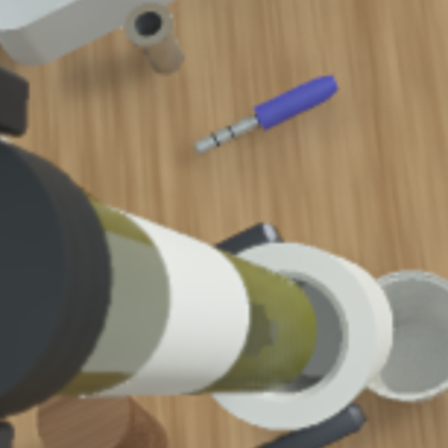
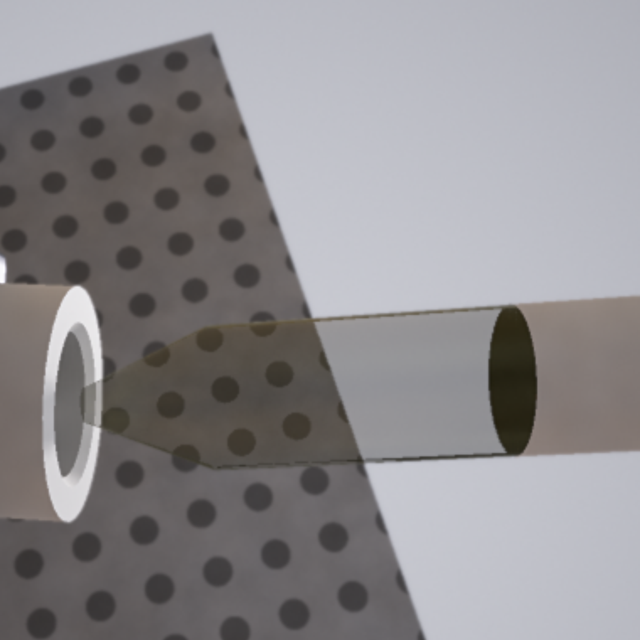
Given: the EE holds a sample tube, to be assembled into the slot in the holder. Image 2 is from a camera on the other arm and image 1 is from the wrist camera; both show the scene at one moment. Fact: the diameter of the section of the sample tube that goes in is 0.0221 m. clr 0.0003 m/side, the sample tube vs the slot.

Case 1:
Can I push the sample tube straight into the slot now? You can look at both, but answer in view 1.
No. Swing the sample tube's rear end 6 degrees right and 4 degrees down in the image, pivoting on its tip. Then push it straight in.
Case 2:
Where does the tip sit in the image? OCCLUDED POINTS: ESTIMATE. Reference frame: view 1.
[283, 335]
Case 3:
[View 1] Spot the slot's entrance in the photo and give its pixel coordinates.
[283, 336]
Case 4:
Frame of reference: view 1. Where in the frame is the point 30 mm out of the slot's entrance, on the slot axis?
[257, 341]
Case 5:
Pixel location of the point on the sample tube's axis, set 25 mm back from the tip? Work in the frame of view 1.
[247, 329]
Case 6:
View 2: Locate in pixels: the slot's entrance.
[77, 405]
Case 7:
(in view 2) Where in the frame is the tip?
[85, 405]
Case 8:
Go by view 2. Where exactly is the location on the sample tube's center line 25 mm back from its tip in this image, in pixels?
[245, 396]
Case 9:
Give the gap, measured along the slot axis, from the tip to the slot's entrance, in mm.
1.3
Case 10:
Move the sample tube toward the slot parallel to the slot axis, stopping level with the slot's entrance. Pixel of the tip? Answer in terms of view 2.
[77, 405]
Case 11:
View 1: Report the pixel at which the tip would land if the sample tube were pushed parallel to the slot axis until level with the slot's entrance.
[284, 335]
